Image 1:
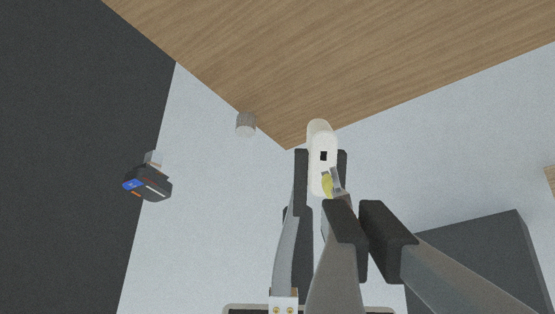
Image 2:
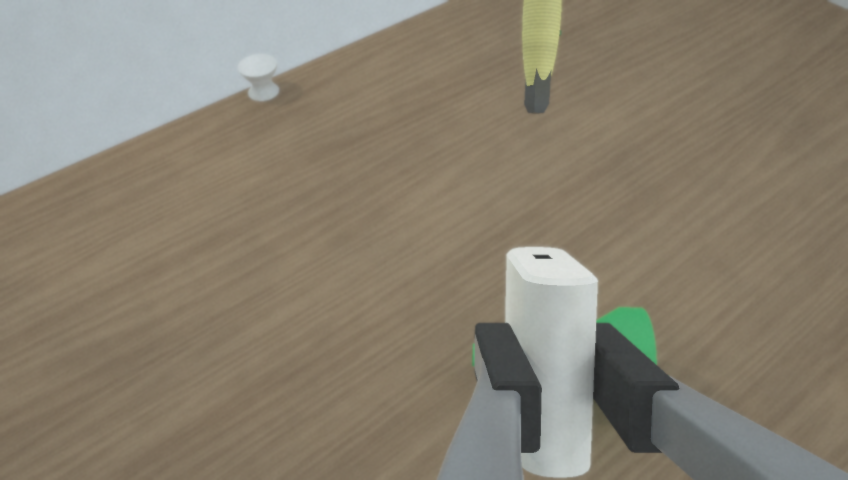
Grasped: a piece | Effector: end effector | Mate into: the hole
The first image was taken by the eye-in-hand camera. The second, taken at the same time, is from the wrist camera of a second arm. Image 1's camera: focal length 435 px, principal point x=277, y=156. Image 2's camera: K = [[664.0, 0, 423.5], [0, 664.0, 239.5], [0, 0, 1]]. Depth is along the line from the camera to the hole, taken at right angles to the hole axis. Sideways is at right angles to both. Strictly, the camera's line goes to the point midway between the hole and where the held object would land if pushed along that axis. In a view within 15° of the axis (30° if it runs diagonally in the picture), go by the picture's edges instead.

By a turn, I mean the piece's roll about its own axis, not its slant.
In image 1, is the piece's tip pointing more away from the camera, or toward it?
away

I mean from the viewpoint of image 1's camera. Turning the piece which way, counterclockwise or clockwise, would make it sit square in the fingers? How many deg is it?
16 deg clockwise

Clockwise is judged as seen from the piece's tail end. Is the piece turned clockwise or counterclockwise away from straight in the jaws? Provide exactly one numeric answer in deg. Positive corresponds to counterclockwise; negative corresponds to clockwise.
16
